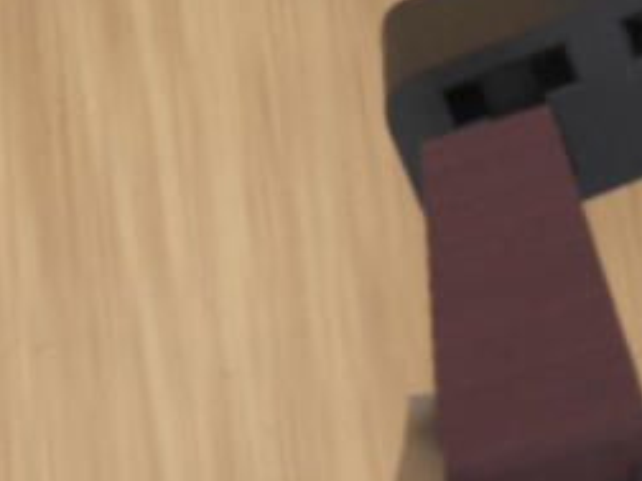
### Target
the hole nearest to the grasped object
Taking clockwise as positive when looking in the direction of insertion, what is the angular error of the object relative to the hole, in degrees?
3°
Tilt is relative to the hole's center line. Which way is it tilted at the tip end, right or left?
right
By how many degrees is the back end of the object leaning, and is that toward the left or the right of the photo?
3°, toward the left.
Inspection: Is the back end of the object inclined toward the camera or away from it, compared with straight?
The back end is inclined 4° away from the camera.
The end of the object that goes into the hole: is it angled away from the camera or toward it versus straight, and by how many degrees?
Toward the camera, 4°
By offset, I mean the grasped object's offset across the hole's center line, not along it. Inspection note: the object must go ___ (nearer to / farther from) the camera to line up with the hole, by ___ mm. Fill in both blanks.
Nearer to, 3.3 mm
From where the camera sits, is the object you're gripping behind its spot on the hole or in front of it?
Behind
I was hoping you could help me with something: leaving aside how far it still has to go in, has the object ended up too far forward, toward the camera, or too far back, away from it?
back
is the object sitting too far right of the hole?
no
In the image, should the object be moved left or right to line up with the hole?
Right
